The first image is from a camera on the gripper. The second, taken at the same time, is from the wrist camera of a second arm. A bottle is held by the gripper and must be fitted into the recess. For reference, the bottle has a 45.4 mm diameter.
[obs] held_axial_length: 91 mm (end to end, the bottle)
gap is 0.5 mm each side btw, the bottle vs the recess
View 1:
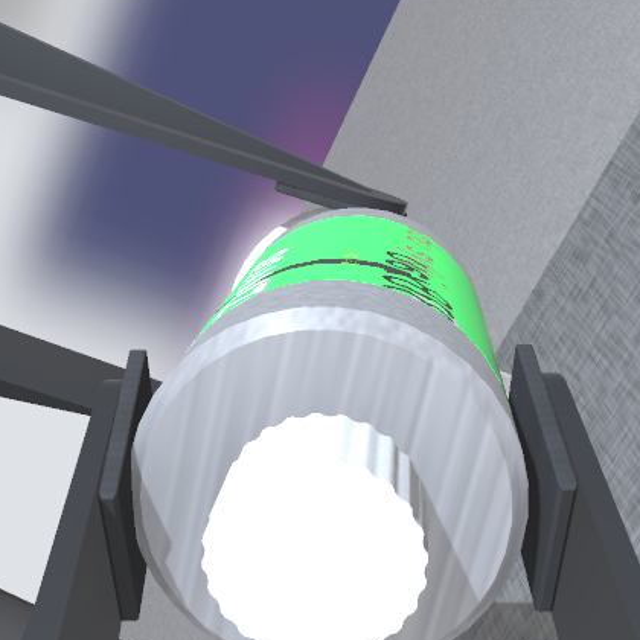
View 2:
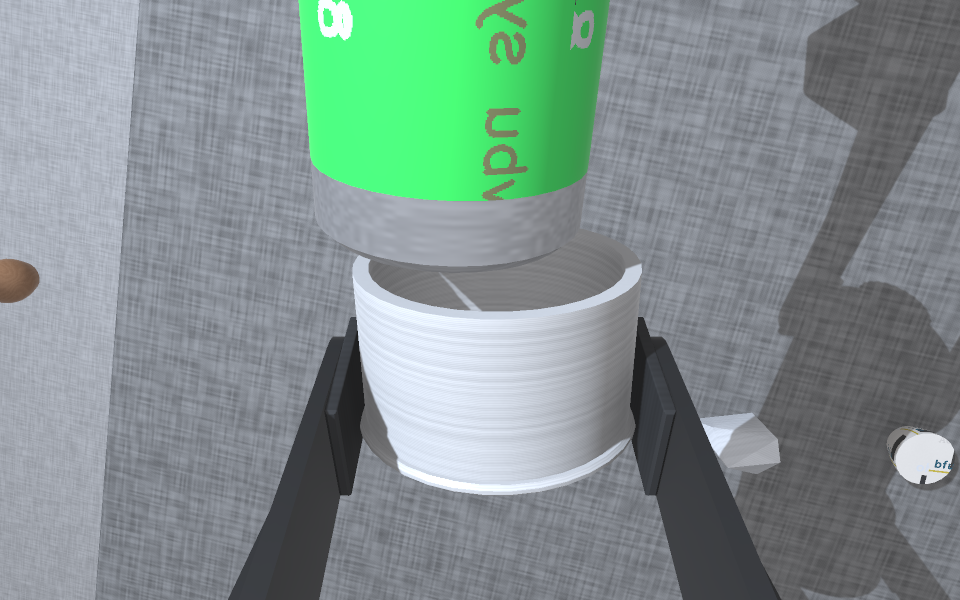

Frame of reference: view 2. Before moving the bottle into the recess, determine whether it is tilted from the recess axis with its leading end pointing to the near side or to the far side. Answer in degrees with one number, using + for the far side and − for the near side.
5
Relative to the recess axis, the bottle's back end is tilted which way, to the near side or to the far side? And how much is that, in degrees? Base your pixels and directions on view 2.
5 deg to the near side
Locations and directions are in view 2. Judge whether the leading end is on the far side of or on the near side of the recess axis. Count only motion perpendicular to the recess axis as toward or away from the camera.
near side
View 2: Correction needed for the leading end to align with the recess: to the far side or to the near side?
far side
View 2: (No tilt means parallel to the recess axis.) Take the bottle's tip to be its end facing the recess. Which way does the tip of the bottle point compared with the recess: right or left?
Left
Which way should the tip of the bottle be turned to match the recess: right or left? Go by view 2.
Right
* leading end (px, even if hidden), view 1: (358, 327)
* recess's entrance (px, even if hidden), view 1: (355, 360)
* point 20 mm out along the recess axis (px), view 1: (361, 389)
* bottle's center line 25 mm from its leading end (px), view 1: (351, 366)
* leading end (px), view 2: (449, 220)
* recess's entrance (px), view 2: (496, 259)
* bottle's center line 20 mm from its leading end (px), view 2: (452, 104)
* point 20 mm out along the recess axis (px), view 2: (495, 149)
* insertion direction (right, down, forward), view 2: [0.01, 0.92, 0.39]
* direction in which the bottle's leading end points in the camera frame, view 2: [-0.05, 0.88, 0.47]
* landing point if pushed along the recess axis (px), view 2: (450, 264)
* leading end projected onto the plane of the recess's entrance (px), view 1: (356, 318)
